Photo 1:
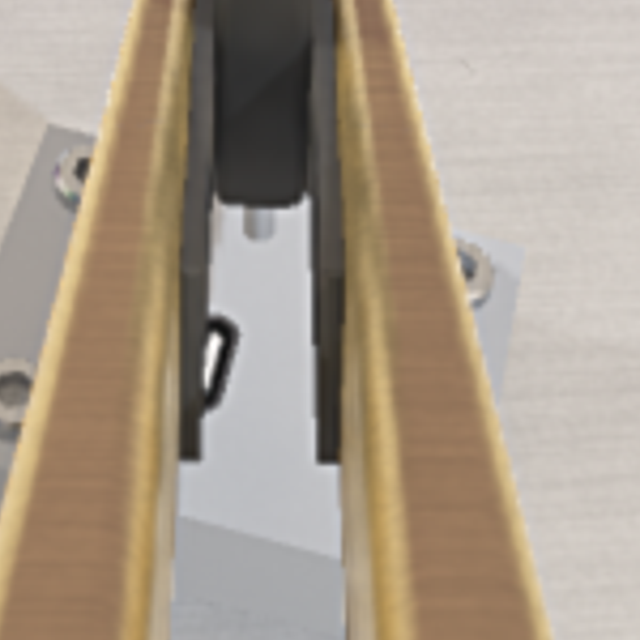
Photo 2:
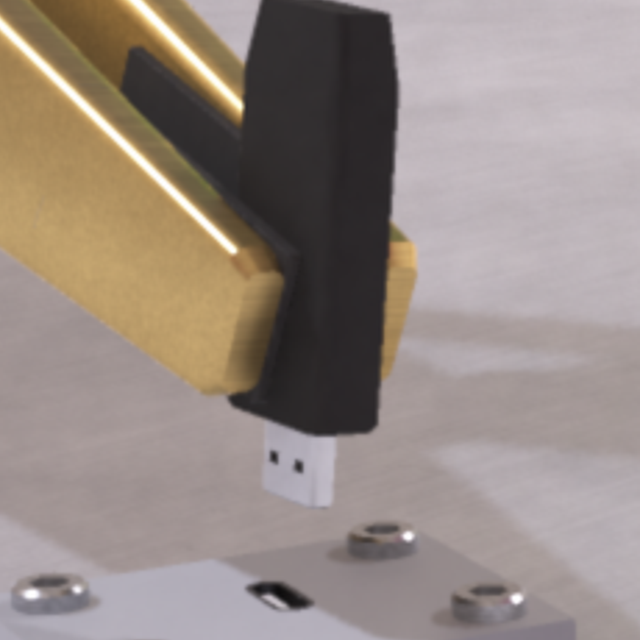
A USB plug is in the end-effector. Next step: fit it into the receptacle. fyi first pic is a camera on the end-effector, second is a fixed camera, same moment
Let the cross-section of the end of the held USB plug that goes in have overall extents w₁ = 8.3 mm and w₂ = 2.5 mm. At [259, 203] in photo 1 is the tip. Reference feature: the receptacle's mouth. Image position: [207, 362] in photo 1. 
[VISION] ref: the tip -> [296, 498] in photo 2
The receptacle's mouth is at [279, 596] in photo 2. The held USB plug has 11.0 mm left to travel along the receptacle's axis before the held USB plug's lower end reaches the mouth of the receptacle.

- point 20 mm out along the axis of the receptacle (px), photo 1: [237, 202]
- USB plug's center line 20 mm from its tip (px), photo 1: [263, 21]
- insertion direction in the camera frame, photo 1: [-0.12, 0.75, 0.65]
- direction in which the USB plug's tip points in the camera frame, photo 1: [-0.01, 0.78, 0.63]
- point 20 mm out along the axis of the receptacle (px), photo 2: [266, 375]
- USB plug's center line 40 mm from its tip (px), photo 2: [324, 28]
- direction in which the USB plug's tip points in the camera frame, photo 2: [-0.11, 0.96, 0.25]
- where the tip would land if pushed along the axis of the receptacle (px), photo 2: [303, 621]
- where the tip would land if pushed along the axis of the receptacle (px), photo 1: [242, 288]
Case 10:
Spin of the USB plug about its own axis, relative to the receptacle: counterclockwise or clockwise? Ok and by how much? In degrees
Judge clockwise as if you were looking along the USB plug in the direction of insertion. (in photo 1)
counterclockwise, 12°
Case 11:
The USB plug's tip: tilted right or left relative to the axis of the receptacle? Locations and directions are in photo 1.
right
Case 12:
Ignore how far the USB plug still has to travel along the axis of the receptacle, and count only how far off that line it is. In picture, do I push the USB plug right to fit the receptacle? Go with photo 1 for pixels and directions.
No
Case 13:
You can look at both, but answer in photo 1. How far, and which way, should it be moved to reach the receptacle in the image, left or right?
1.6 mm left
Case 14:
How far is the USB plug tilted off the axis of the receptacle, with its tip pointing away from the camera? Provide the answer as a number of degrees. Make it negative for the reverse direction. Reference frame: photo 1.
-1
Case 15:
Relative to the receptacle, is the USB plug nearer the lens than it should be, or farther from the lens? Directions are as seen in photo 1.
Farther
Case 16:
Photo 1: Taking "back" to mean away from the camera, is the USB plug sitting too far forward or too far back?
too far back
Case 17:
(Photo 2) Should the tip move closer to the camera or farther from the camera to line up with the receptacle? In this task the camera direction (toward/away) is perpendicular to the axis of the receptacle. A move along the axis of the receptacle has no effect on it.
farther
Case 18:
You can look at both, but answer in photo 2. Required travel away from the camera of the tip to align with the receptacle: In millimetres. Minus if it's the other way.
7.7
